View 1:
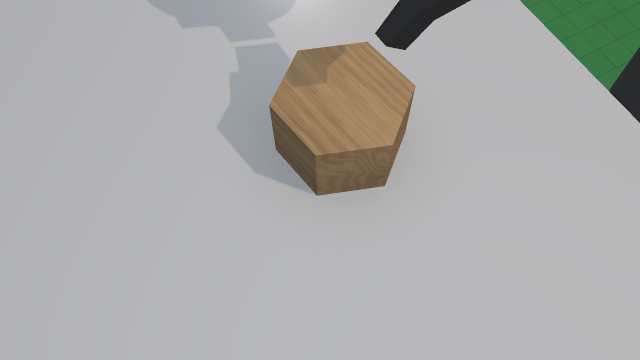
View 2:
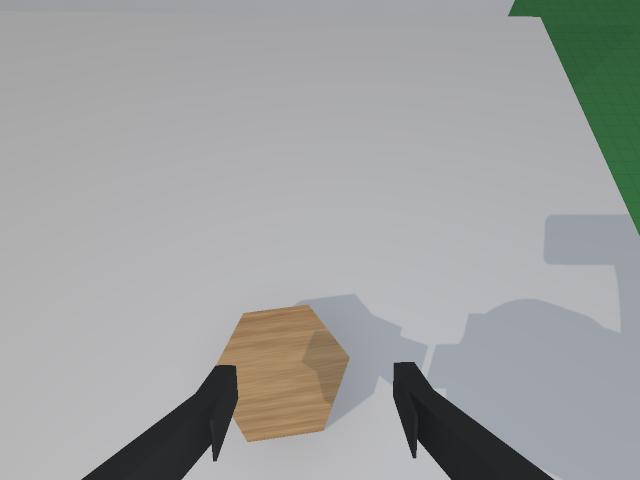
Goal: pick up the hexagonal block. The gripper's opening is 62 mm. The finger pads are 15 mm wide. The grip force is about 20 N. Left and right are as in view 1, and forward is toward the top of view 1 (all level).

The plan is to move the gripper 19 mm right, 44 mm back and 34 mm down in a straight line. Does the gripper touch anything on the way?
No.
